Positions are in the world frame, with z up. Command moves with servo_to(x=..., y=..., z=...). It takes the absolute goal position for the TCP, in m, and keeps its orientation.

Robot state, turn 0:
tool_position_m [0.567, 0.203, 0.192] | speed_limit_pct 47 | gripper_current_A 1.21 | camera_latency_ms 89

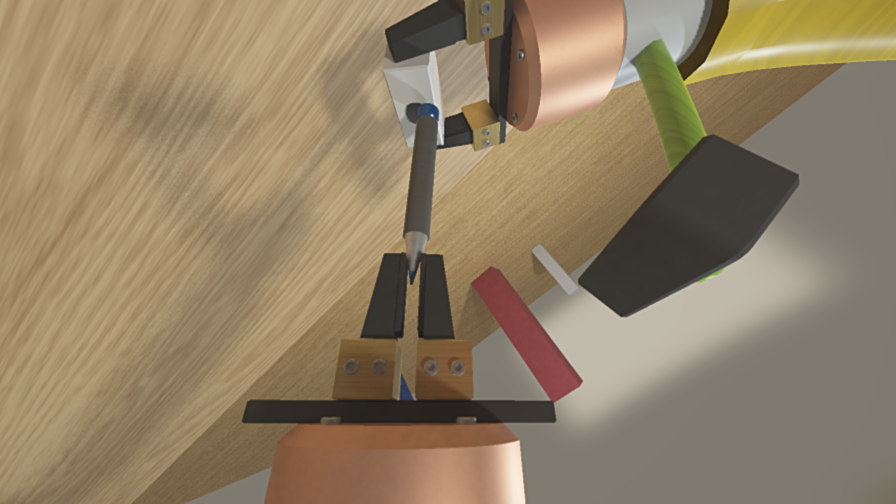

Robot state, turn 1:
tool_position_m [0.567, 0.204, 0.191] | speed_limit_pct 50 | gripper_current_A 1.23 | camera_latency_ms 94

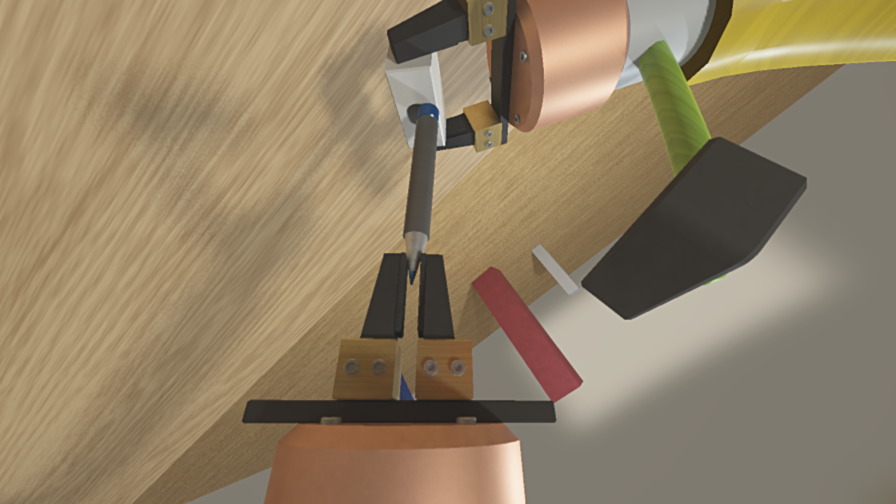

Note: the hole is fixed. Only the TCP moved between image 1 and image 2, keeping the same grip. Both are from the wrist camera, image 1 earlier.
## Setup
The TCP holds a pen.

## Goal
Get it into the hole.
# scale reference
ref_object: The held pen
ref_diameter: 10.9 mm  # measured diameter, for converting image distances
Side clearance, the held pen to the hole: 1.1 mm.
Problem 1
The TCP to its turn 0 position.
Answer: servo_to(x=0.567, y=0.203, z=0.192)
